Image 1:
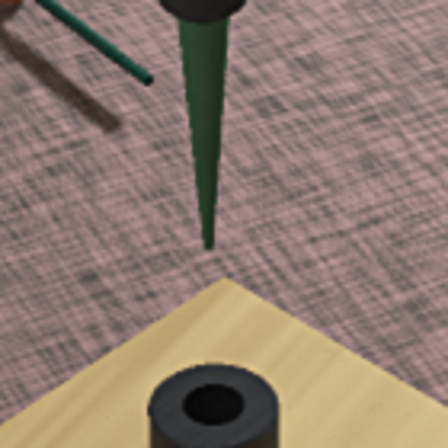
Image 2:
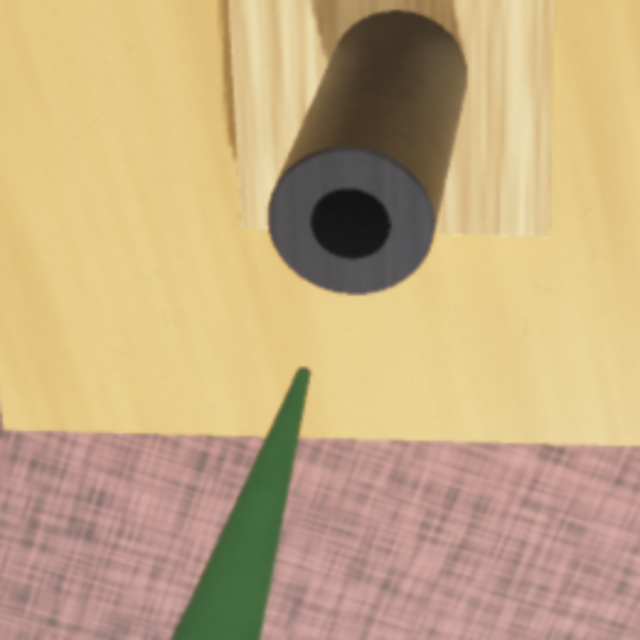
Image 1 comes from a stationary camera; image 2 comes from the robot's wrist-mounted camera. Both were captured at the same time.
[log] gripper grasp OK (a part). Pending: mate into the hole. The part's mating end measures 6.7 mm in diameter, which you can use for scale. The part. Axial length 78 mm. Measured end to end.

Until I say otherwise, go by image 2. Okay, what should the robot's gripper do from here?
It's lined up and straight, so guide it straight in.
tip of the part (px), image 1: [208, 247]
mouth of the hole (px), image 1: [213, 404]
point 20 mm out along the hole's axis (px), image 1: [211, 289]
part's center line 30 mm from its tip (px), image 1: [204, 52]
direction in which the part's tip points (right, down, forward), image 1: [-0.02, 0.80, 0.60]
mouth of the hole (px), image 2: [350, 223]
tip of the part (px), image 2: [303, 372]
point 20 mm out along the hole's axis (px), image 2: [315, 330]
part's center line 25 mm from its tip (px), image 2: [239, 572]
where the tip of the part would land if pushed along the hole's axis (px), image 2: [352, 222]
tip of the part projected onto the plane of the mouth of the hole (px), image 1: [211, 404]

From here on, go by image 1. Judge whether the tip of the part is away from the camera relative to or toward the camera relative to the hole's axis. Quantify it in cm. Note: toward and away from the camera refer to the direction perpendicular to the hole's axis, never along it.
0.00 cm
